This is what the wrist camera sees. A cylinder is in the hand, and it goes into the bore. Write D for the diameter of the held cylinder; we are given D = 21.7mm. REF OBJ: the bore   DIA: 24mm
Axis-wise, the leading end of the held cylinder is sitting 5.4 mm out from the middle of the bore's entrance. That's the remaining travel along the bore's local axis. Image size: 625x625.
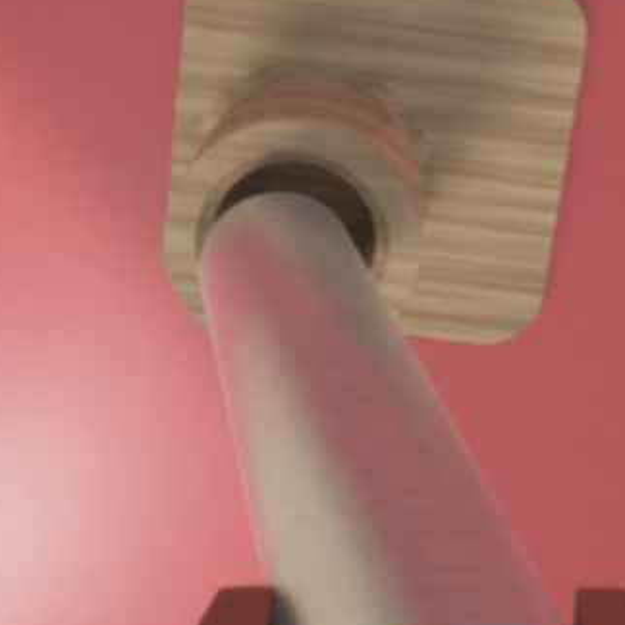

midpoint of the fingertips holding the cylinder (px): x=425, y=614
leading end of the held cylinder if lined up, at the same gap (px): x=288, y=258
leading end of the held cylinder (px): x=276, y=265
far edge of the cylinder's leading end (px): x=256, y=335
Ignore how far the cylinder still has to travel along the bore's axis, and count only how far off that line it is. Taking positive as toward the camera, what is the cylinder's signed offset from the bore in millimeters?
-1 mm
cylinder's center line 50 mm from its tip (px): x=344, y=444
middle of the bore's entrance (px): x=292, y=244
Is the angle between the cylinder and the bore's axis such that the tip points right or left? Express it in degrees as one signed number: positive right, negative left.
-14
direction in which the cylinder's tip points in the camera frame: [-0.24, -0.26, 0.93]
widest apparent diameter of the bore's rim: 167 px
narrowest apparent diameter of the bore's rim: 155 px
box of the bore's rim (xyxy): [209, 165, 375, 321]
